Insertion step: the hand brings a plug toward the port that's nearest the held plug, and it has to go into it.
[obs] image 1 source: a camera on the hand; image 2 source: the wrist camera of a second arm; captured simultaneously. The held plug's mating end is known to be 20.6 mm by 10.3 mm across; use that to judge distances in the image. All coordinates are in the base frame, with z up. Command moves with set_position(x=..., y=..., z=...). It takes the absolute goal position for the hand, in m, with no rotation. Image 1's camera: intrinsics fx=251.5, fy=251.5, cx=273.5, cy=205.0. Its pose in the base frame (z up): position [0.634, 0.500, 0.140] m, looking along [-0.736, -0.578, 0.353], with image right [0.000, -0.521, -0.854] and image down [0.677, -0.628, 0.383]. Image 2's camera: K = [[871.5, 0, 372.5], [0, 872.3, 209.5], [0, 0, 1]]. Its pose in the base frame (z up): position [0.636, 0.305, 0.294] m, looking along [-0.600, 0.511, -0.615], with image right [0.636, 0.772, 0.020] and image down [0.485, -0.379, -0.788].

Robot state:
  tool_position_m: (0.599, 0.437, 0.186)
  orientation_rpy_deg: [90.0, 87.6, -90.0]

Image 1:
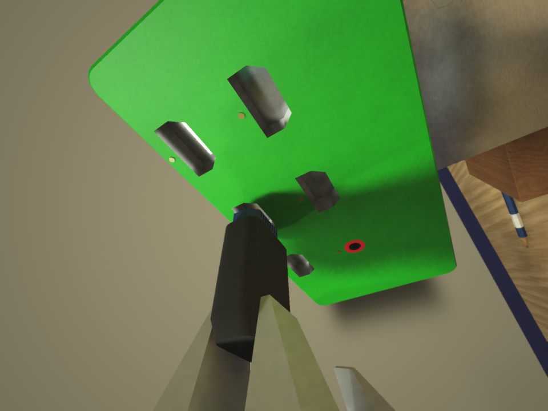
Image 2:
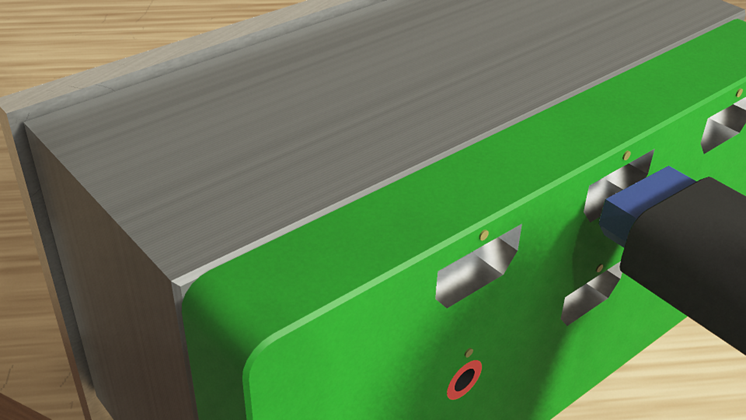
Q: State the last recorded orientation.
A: [90.0, 87.6, -90.0]
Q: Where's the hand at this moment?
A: (0.599, 0.437, 0.186)
